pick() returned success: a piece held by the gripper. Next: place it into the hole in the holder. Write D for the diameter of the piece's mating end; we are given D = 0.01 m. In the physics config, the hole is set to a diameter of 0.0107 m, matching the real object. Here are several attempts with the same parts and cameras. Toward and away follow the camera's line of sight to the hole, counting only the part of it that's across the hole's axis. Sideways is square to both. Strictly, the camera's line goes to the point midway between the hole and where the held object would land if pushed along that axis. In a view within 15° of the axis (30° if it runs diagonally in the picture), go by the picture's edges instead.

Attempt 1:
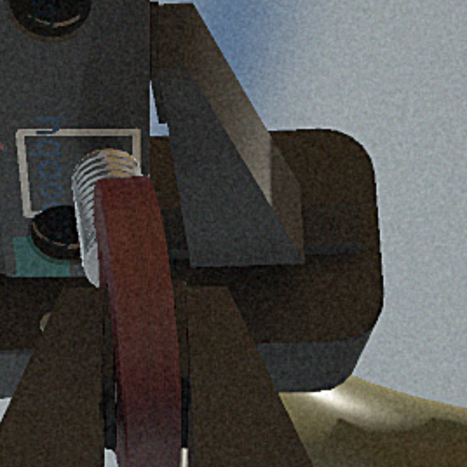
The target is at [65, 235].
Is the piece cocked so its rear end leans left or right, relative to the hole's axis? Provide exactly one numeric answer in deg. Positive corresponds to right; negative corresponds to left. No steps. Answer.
7
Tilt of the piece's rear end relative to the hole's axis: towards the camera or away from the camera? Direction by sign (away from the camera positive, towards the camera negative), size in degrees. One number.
-1
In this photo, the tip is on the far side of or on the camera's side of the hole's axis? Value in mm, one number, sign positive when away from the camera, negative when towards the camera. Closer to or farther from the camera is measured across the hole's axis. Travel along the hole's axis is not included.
-13.7
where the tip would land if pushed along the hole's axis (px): [106, 163]

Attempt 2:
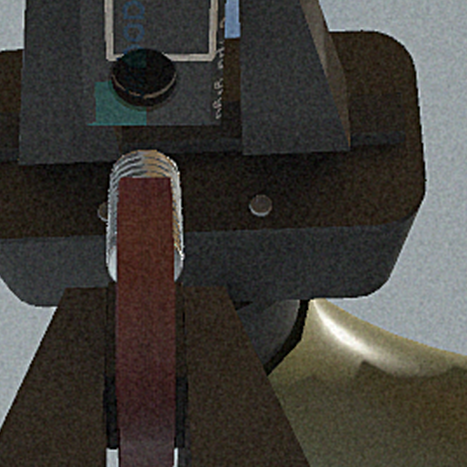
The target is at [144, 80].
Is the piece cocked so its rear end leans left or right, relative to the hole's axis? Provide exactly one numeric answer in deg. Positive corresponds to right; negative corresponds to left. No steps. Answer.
0
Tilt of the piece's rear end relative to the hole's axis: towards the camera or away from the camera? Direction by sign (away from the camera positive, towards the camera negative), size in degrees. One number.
0
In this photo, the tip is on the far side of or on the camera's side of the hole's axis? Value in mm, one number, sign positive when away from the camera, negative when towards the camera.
0.0
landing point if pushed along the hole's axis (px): [144, 80]

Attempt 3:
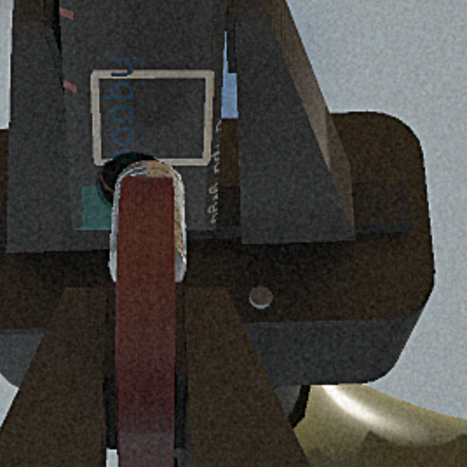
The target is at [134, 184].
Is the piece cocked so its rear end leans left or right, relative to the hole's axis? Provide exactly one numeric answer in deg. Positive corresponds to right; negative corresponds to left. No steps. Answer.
-1
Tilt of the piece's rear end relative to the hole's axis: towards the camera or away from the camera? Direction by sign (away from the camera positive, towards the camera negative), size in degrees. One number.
-2
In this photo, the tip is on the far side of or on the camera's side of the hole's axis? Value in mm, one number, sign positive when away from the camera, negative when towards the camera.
-4.7
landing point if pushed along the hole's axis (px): [148, 158]

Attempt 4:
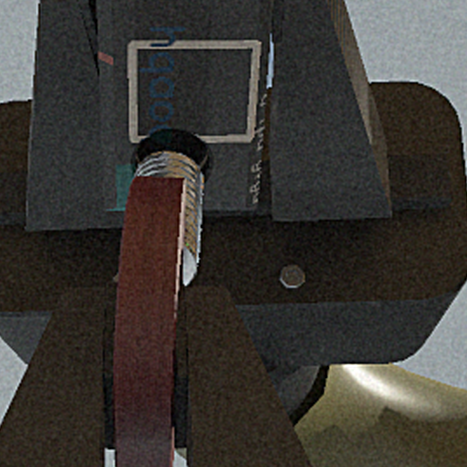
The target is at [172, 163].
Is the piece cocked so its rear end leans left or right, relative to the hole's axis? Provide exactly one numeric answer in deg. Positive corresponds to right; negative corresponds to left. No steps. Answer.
-4
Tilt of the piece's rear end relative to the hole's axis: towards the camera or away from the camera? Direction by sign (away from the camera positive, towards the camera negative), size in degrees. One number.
-1
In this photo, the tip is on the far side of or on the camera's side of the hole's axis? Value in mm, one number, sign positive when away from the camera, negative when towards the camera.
1.4
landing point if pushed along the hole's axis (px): [168, 171]

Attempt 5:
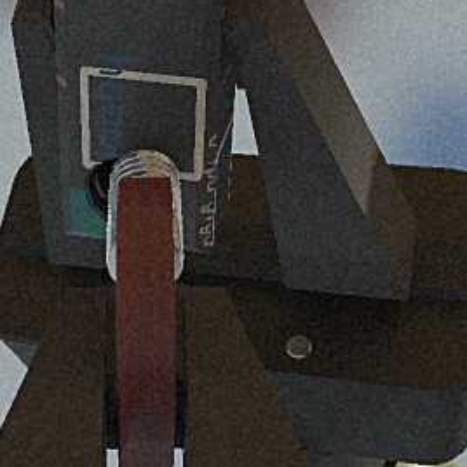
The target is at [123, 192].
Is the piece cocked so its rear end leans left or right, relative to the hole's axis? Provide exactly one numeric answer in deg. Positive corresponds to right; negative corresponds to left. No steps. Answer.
15
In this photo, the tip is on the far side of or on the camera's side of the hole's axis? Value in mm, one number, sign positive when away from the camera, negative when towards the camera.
-4.9
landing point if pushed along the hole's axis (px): [146, 172]

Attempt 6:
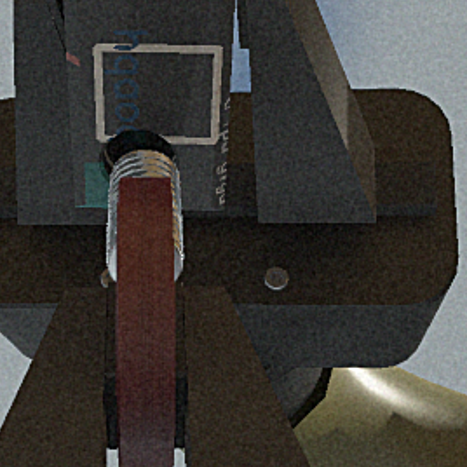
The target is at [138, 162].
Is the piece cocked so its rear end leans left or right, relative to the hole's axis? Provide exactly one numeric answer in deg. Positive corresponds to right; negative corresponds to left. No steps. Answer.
3
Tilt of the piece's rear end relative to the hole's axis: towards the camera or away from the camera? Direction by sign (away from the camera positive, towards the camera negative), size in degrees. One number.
0
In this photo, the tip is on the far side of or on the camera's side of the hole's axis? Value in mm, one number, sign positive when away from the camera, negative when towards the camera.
-1.2
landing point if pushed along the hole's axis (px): [146, 156]

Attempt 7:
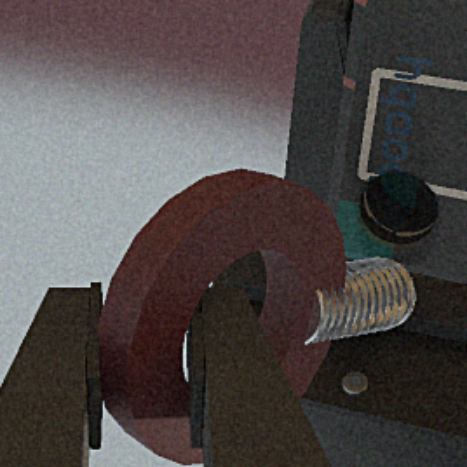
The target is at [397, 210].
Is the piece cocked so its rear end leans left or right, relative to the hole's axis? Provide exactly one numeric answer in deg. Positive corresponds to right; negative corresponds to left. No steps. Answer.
-29
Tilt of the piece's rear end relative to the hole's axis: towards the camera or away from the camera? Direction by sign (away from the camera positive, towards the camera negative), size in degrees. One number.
-5
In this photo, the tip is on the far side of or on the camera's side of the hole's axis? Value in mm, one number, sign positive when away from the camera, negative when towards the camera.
10.0
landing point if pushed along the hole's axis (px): [392, 280]

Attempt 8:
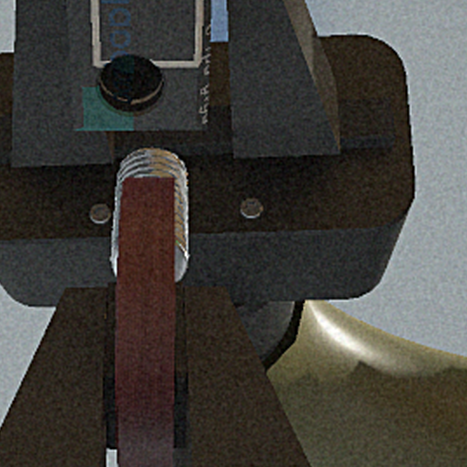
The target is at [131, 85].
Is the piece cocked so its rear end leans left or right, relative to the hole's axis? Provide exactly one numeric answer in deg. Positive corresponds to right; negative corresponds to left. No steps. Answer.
-1
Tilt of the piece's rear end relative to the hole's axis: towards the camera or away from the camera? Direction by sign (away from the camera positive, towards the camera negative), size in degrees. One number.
1
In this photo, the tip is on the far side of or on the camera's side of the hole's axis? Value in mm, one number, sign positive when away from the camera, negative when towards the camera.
-2.2
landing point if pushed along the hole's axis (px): [151, 74]
